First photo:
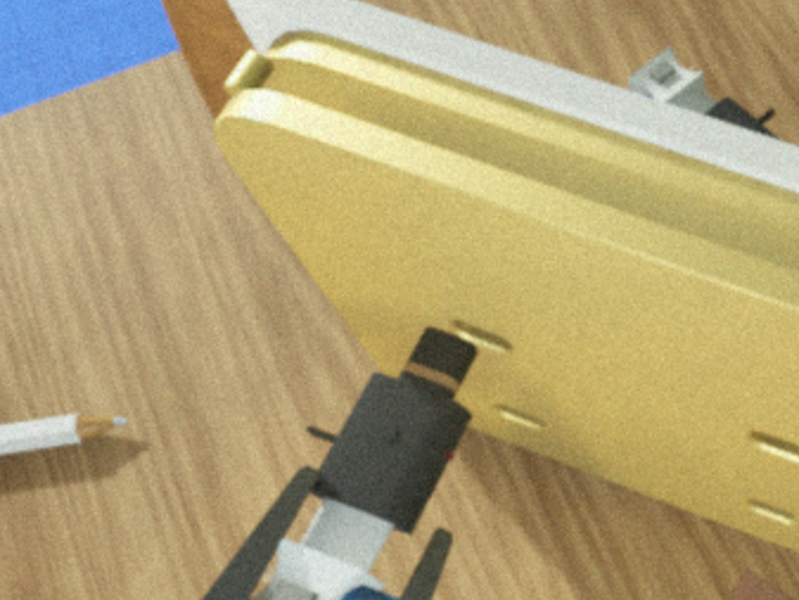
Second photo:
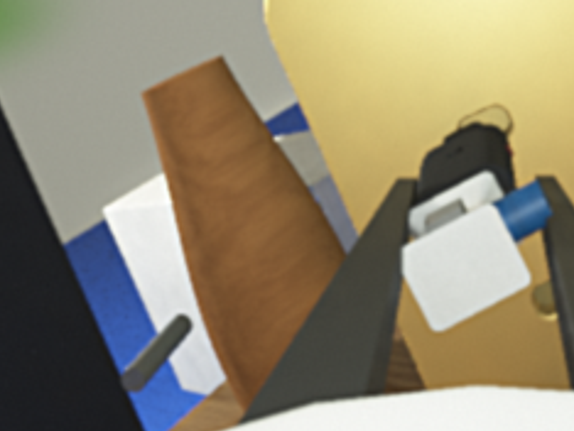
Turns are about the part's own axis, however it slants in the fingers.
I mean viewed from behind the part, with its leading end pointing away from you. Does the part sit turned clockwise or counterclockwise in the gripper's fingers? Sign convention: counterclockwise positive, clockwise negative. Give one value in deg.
27
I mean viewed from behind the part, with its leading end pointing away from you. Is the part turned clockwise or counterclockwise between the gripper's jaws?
Counterclockwise
